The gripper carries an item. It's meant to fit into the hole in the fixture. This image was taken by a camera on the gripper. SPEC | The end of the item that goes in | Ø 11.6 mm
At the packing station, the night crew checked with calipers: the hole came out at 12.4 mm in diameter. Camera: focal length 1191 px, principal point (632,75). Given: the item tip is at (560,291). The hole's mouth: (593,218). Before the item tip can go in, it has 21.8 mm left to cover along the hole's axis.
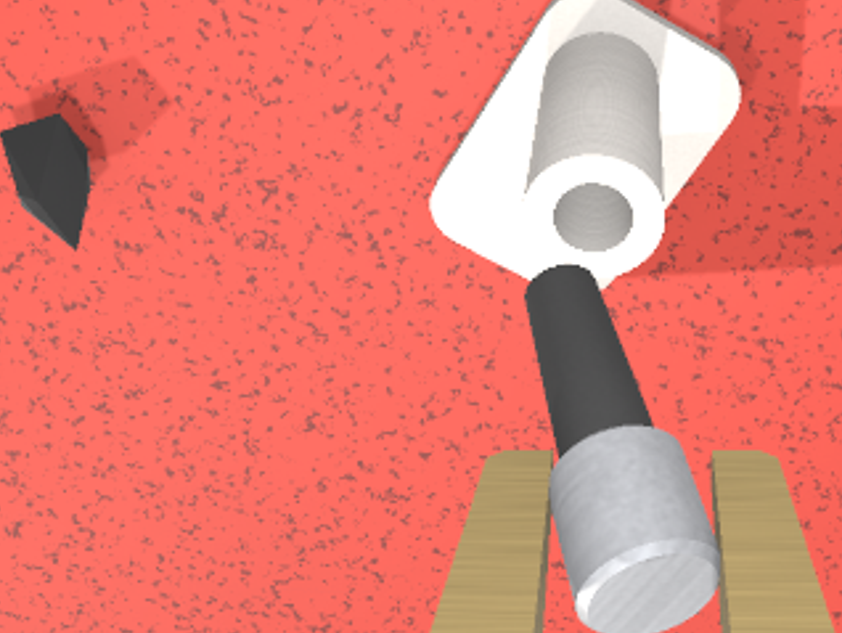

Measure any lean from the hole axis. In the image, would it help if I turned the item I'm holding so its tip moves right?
Yes
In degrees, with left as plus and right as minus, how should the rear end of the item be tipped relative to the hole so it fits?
+15.9°
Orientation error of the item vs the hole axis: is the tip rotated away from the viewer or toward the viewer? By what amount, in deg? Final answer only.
9.2° toward
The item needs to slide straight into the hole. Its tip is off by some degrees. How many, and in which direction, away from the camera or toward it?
9.2 degrees, toward the camera.
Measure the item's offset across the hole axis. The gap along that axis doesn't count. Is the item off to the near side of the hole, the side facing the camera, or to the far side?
near
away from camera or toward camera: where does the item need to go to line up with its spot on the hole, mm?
away from camera, 1.6 mm
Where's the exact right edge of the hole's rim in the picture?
(633,220)
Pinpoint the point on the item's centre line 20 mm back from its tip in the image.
(595,406)
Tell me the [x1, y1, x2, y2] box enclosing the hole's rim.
[553, 183, 633, 252]
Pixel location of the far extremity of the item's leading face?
(557,317)
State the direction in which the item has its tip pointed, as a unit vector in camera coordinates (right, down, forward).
[-0.26, -0.56, 0.79]
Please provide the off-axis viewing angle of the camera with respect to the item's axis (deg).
46.2
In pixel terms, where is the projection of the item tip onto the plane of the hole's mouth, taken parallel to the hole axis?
(568,207)
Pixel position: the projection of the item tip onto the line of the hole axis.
(588,302)
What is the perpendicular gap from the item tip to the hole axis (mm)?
4.2
